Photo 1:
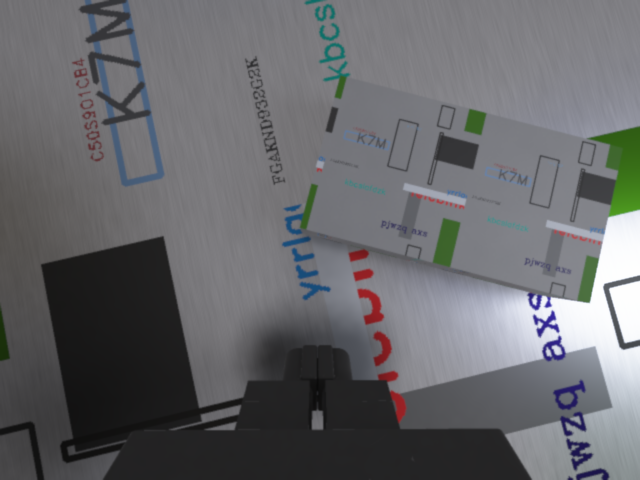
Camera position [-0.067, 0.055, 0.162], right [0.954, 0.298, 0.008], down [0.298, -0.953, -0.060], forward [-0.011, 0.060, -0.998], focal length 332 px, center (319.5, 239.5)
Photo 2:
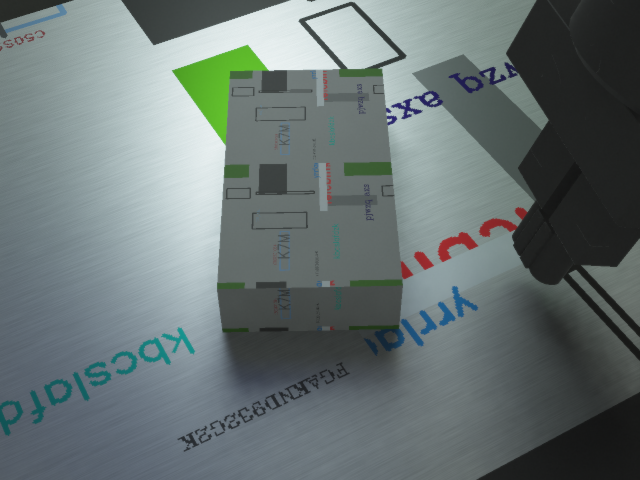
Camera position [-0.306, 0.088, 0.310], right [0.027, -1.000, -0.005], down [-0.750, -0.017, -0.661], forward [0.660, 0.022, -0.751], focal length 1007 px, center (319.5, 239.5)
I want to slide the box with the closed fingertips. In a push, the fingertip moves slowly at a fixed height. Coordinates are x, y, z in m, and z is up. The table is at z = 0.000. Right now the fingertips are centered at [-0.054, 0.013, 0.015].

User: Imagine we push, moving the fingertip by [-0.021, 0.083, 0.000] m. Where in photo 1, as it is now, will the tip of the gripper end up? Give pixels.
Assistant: [328, 167]

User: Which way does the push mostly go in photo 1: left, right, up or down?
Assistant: up

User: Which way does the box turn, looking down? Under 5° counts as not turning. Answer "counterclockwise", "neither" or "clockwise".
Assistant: clockwise
